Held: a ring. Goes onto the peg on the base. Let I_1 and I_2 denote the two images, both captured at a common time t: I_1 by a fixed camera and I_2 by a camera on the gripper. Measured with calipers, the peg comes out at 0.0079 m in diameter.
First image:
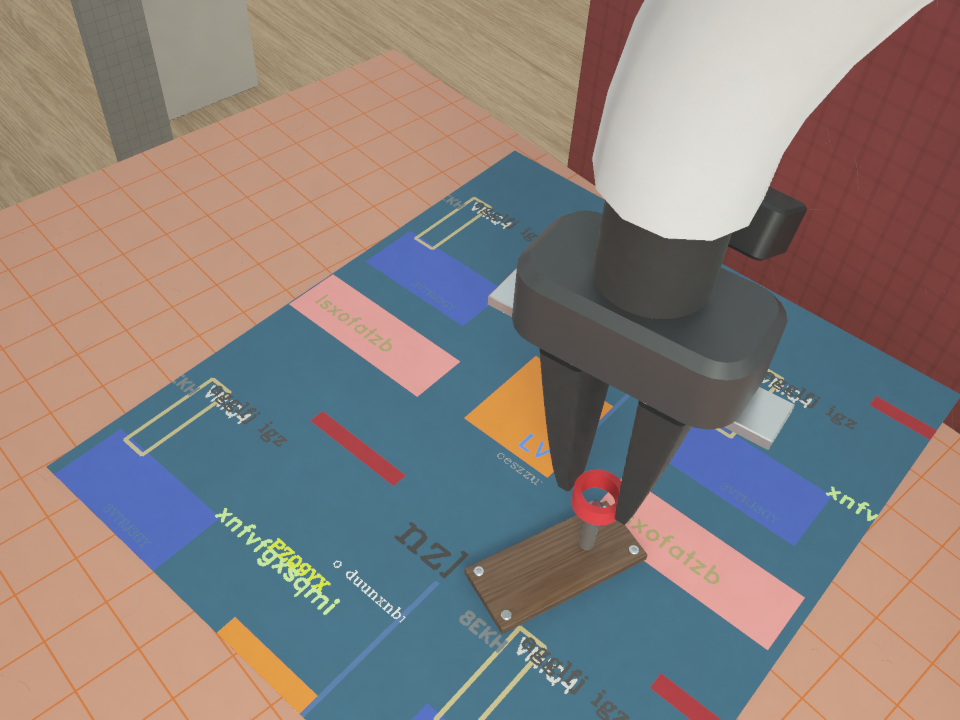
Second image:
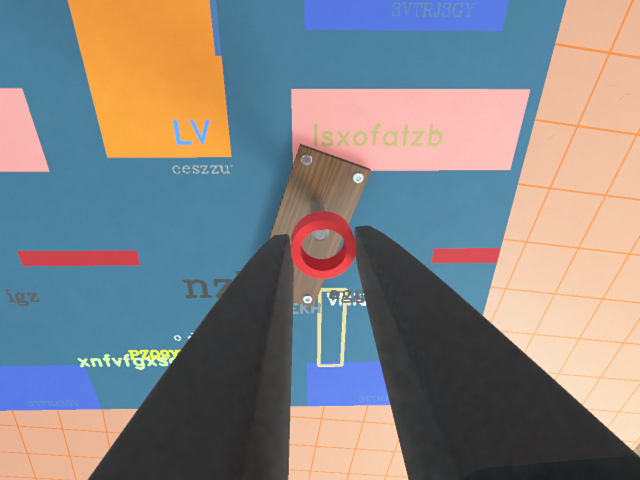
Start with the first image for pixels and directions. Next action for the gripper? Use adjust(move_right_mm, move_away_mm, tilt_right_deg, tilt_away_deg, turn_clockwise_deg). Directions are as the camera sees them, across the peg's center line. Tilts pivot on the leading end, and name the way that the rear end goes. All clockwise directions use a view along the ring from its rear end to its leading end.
adjust(-0.2, 1.1, -1, 0, 0)
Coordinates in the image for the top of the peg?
[596, 504]
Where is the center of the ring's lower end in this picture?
[596, 503]
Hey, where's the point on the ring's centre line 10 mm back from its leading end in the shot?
[599, 492]
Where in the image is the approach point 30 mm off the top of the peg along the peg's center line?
[604, 470]
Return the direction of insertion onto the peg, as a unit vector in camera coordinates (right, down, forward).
[-0.05, 0.66, 0.75]
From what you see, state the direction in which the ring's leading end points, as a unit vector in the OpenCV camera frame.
[-0.06, 0.66, 0.75]
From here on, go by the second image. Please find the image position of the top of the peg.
[320, 234]
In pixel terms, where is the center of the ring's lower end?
[322, 239]
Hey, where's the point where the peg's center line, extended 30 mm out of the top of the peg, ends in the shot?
[323, 269]
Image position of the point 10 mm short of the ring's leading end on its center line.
[323, 250]
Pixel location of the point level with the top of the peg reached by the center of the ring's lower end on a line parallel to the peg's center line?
[321, 236]
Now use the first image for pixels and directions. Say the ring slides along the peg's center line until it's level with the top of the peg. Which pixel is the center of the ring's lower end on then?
[596, 506]
